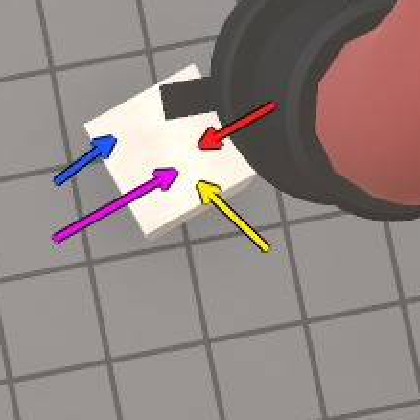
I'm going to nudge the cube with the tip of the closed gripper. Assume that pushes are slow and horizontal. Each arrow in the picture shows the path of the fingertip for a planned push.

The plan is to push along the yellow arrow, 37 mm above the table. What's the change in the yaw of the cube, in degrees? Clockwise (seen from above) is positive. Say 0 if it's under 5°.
0
